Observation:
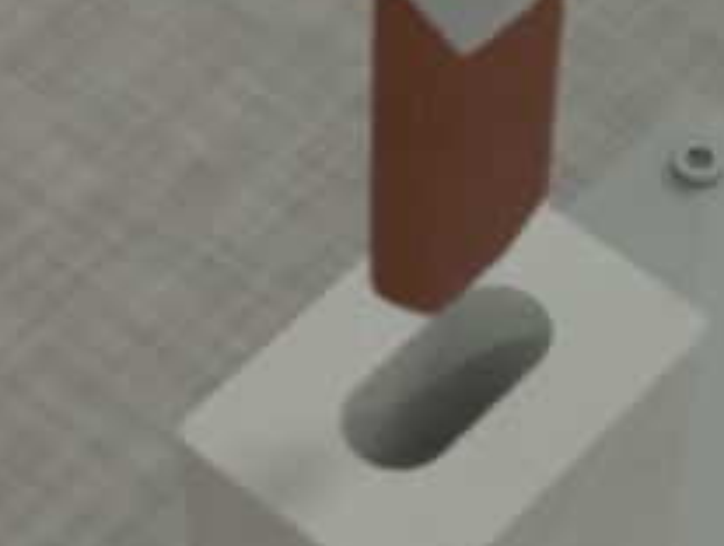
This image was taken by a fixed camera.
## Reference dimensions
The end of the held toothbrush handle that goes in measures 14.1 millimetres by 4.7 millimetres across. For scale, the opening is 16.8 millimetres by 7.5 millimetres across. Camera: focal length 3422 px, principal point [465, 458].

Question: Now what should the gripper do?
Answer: It's lined up and straight, so slide it straight in.
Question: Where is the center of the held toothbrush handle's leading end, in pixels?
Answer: [457, 269]
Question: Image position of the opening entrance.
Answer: [447, 376]
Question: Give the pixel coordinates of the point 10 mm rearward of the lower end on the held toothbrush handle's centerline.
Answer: [463, 166]
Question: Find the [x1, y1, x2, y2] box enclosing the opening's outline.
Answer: [339, 284, 552, 470]
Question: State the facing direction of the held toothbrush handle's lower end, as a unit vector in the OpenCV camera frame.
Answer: [-0.03, 0.56, 0.83]
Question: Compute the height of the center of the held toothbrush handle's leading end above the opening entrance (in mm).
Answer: 11.6
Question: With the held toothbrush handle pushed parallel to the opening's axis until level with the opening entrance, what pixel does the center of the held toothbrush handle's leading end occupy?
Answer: [452, 379]
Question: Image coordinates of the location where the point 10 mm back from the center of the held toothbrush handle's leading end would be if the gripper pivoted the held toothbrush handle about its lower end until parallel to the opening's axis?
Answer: [462, 166]
